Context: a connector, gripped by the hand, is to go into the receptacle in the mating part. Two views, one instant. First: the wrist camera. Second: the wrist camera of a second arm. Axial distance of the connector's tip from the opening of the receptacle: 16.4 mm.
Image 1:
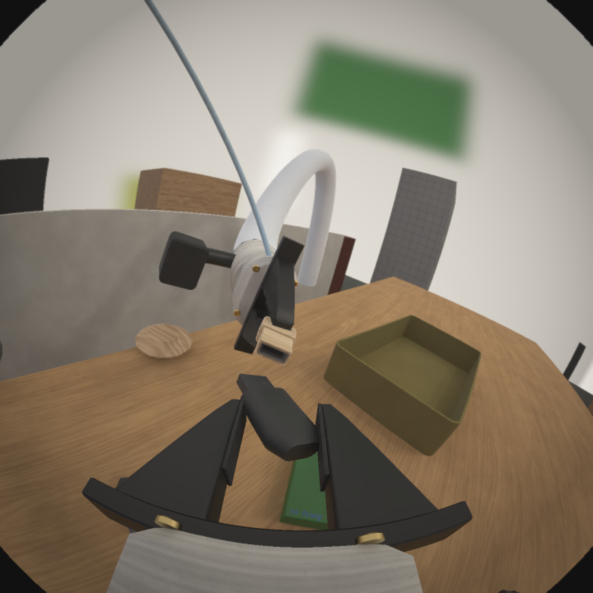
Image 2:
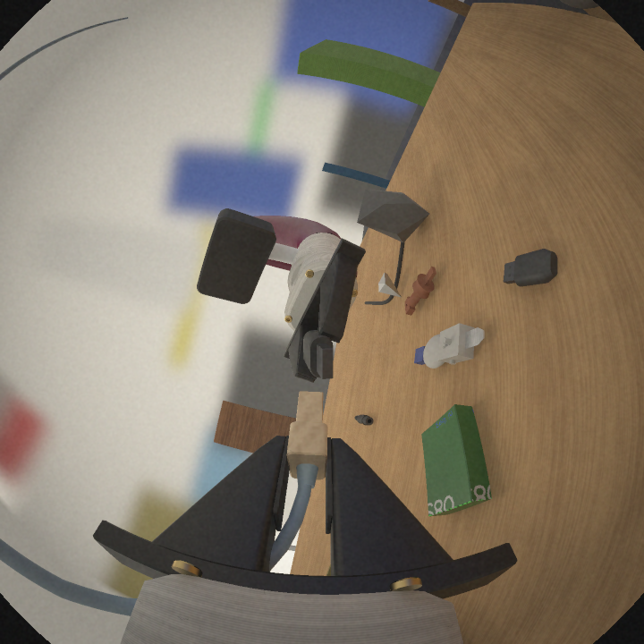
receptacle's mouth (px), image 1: (273, 353)
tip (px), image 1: (251, 379)
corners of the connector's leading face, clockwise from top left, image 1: (239, 373), (266, 375), (262, 384), (235, 382)
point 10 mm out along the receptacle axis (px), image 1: (270, 365)
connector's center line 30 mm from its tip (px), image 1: (287, 431)
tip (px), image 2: (327, 364)
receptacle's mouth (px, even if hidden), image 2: (311, 406)
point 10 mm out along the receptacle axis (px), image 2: (312, 385)
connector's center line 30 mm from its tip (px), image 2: (314, 349)
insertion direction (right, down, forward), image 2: [-0.02, 0.54, -0.84]
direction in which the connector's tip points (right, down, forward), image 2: [0.19, 0.08, -0.98]
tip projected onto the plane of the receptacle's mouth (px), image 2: (327, 396)
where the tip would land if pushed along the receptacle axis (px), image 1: (257, 357)
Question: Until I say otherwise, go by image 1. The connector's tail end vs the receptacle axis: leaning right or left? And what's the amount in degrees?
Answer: right, 30 deg
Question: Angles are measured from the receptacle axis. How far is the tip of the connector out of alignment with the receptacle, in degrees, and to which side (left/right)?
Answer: 30 degrees, left
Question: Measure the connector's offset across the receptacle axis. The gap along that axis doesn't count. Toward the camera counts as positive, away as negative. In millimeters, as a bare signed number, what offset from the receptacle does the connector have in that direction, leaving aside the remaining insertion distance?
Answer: -4.3
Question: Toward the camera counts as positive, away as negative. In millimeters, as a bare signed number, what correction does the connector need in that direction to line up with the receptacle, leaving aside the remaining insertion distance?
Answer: 4.3
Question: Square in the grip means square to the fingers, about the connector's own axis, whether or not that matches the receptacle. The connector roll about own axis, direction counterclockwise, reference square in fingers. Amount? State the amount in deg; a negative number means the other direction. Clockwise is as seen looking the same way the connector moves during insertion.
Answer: -22
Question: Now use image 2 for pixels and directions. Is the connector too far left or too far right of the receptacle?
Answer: right
